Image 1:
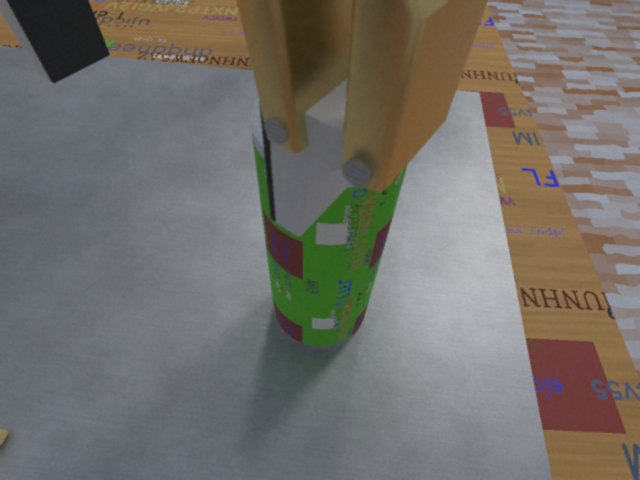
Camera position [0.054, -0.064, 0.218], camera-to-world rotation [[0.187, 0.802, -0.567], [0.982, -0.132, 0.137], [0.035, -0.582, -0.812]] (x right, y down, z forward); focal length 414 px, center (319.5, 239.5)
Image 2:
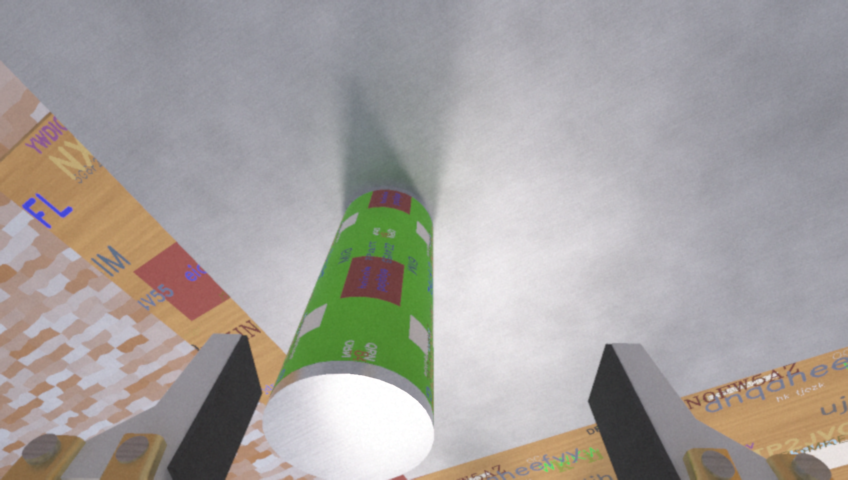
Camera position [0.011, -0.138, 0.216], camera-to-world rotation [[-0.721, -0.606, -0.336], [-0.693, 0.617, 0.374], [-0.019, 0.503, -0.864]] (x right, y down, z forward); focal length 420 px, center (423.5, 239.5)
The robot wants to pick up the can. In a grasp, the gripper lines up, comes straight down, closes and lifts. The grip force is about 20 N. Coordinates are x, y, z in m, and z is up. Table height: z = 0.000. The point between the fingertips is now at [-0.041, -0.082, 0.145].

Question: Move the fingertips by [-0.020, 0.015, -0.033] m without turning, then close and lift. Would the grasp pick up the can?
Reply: No

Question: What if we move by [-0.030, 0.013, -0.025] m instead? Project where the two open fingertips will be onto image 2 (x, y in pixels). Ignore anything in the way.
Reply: [339, 373] and [589, 379]

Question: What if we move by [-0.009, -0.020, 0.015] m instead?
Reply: [320, 392] and [731, 402]

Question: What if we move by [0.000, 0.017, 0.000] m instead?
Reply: [220, 398] and [539, 406]
